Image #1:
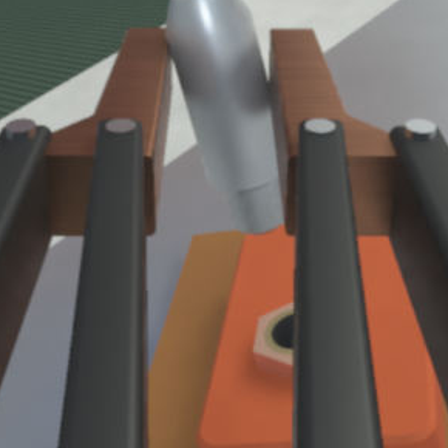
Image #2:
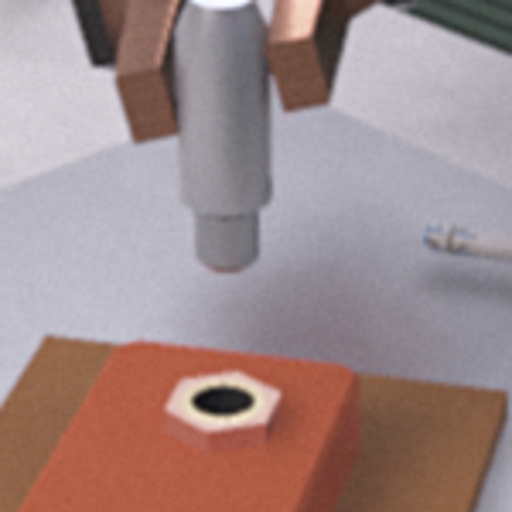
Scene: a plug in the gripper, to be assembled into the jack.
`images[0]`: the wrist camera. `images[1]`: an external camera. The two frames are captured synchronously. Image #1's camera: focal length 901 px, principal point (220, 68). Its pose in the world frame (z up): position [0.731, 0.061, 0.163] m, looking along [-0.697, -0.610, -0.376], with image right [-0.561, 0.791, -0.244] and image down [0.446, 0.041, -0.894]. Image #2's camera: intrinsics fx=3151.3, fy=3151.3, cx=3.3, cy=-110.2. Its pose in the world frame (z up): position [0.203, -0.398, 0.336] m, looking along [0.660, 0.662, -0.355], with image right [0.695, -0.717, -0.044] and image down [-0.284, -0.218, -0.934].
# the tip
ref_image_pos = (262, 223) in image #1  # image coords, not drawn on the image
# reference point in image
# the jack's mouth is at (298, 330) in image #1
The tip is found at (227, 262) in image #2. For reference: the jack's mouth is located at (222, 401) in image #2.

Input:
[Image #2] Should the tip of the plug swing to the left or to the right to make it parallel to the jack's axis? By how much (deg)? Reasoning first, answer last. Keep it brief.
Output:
Tip at (227, 262)
50 mm back along its center line: (222, 19)
If it were straight, that would be at (222, 19)
The difference has a component of 0.0 px to the right
At about 5.47 px/mm, that's 0.0 / 5.47 = 0.0 mm
Its back end leans asin(0.0 / 50) = 0° that way
Final answer: 0°

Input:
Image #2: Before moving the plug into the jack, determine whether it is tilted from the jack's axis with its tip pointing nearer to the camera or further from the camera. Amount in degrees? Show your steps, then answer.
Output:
If it were straight, the plug would be seen about 62° from end-on
It's seen about 62° from end-on
Its back end leans 62 - 62 = 0°
Final answer: 0°

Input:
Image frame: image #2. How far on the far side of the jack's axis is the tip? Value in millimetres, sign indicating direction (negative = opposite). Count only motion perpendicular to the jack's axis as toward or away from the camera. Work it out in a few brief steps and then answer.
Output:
Image #2: tip at (227, 262), jack at (222, 401)
Image #1: tip at (262, 223), jack at (298, 330)
Let g be the gap along the axis, d the offset away from image #2's camera, and s the offset to the right in image #2
s ≈ 1.4 mm
In image #2 it looks 25.8 mm out along the axis: 0.87 g + 0.5 d = 25.8
In image #1 it looks 23.2 mm out along the axis: 0.78 g - 0.63 d = 23.2
Solving: g = 29.7 mm, d = -0.1 mm
Final answer: -0.1
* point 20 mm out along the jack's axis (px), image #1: (279, 259)
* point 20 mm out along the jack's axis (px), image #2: (220, 309)
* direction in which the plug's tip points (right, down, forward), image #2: [0.04, 0.93, 0.35]
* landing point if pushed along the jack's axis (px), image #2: (230, 401)
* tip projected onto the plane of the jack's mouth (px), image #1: (292, 331)
